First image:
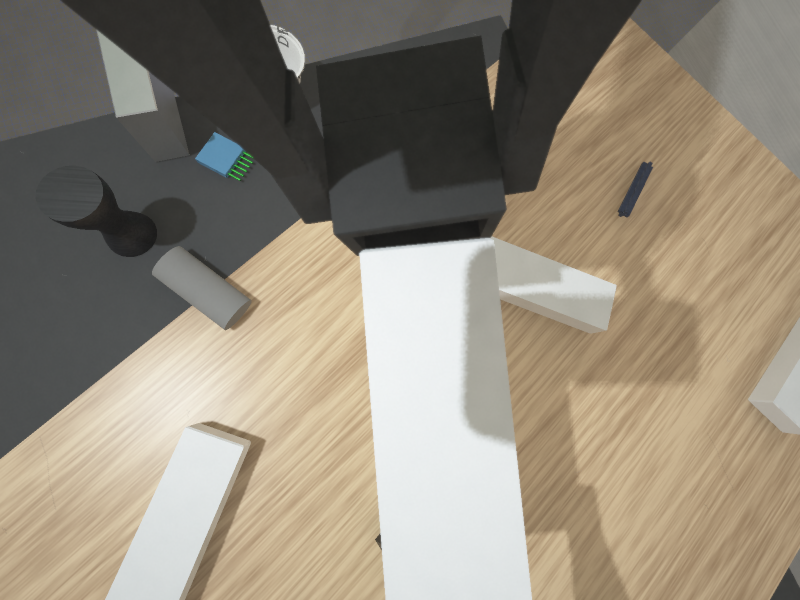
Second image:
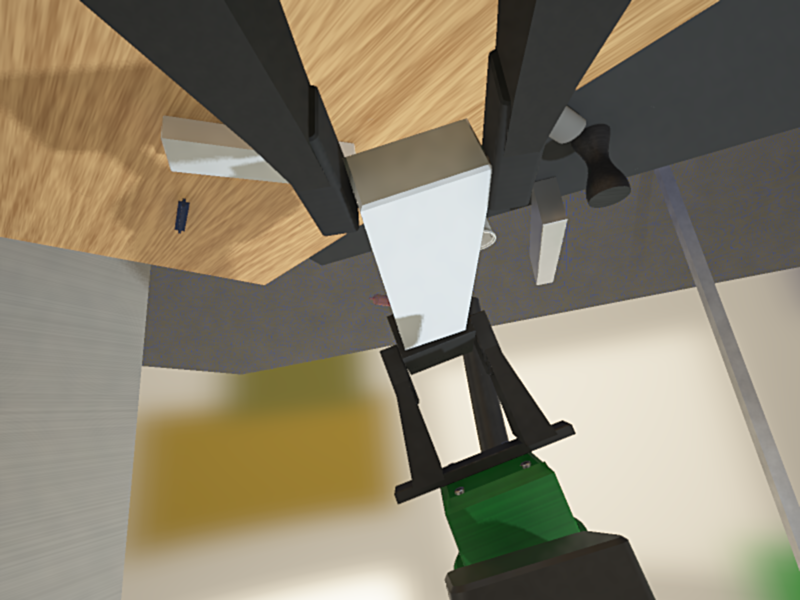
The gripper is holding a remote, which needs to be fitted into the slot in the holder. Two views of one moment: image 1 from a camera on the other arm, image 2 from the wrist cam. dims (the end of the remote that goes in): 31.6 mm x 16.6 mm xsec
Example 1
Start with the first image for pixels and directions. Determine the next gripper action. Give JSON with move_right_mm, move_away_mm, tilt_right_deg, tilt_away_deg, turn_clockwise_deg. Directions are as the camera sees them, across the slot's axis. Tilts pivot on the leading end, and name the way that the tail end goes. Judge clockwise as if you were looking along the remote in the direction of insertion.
{"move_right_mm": -0.7, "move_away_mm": 2.4, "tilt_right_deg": 2, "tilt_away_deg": 0, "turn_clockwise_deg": -2}
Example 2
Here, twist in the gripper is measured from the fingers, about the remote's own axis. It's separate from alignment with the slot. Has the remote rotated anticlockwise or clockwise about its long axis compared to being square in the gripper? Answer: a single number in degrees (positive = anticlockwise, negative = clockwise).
13
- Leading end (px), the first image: (425, 250)
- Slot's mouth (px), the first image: (421, 237)
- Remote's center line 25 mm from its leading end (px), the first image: (434, 348)
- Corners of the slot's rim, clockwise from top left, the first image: (352, 237), (488, 218), (480, 236), (366, 252)
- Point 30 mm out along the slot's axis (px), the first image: (435, 350)
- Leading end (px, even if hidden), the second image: (429, 325)
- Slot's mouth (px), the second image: (430, 323)
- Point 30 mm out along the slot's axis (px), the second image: (426, 302)
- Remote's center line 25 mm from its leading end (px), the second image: (428, 307)
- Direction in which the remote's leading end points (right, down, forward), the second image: [0.10, 0.38, 0.92]
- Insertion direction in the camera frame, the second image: [0.13, 0.37, 0.92]
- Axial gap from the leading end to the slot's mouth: 4 mm
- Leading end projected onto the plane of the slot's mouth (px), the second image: (430, 328)
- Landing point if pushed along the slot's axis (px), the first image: (423, 234)
